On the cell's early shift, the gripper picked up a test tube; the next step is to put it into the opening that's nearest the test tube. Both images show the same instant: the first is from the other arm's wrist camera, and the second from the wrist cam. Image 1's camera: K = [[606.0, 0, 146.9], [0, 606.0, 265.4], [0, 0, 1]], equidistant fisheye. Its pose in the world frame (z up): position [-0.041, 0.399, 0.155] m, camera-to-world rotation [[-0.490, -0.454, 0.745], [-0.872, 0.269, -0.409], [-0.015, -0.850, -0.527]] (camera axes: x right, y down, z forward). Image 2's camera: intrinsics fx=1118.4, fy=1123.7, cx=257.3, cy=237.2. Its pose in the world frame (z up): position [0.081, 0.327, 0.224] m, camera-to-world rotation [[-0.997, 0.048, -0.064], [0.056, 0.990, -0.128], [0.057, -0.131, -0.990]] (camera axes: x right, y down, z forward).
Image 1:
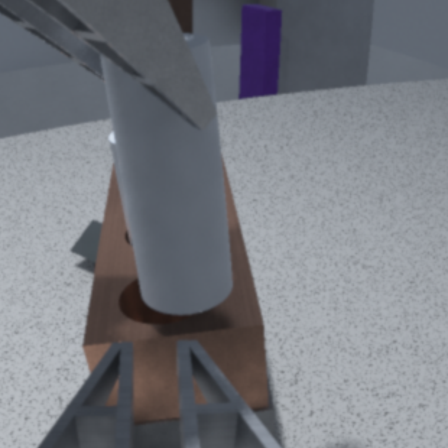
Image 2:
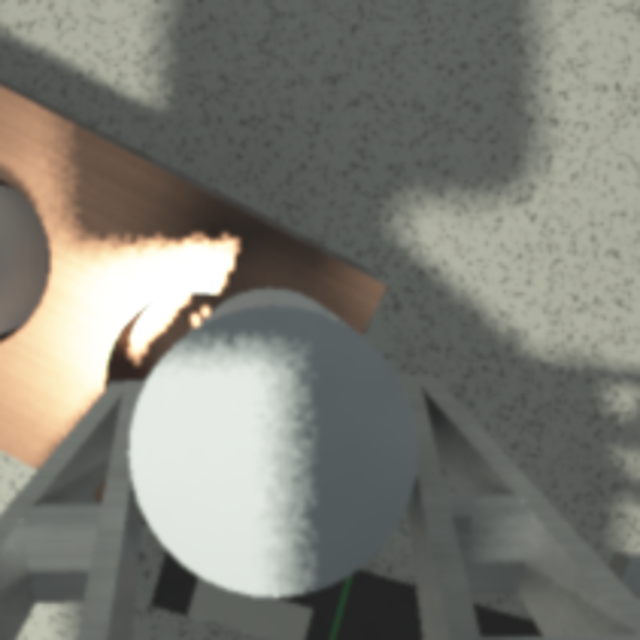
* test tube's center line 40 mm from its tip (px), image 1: [168, 147]
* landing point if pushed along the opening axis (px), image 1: [190, 311]
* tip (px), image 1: [187, 290]

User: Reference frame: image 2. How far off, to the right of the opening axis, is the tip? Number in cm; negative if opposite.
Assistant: +1.12

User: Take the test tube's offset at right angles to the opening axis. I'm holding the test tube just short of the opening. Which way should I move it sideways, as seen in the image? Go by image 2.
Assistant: Left.
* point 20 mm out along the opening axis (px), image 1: [154, 234]
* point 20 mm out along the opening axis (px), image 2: [184, 401]
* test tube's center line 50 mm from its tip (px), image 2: [272, 425]
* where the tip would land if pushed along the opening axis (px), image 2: [270, 368]
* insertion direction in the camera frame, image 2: [0.01, 0.00, 1.00]
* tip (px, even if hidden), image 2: [270, 374]

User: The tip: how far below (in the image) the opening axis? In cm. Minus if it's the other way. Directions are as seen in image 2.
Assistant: -0.20

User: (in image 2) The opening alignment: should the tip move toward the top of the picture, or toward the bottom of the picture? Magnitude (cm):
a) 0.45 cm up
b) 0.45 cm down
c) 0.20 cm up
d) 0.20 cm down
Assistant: d

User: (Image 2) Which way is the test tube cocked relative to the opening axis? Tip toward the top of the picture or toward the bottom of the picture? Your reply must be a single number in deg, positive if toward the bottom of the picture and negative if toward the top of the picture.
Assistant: +1
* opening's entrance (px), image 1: [165, 295]
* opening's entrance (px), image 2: [194, 381]
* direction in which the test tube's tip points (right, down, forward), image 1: [0.14, 0.85, 0.51]

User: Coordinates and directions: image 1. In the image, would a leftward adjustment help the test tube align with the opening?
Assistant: Yes
